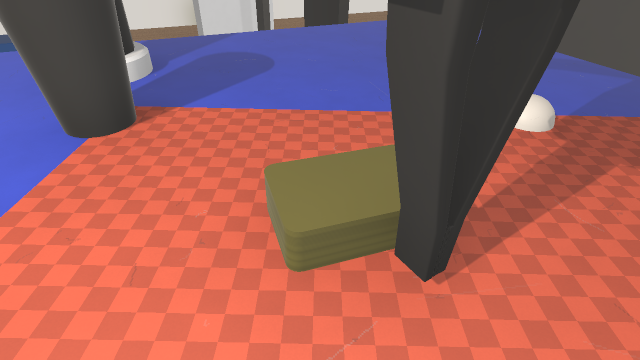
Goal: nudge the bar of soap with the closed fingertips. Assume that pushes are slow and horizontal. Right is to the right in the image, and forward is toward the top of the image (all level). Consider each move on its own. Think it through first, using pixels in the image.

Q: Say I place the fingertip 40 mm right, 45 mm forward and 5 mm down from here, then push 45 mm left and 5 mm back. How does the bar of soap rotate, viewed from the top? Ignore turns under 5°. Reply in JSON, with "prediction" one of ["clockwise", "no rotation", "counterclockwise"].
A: Center of mass: (353, 199)
Path: (474, 203) to (390, 208)
The line of the push goes through the center of mass.
That leaves almost no lever to turn it.
Answer: {"prediction": "no rotation"}

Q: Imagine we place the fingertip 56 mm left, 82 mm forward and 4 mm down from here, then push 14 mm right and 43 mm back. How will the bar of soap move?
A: Center of mass: (353, 199)
Path: (295, 160) to (319, 206)
Looking along the push, its line passes 16 mm right of the center of mass.
Pushing on the right turns it counterclockwise.
Answer: It slides, and turns counterclockwise by about 25° (seen from above).
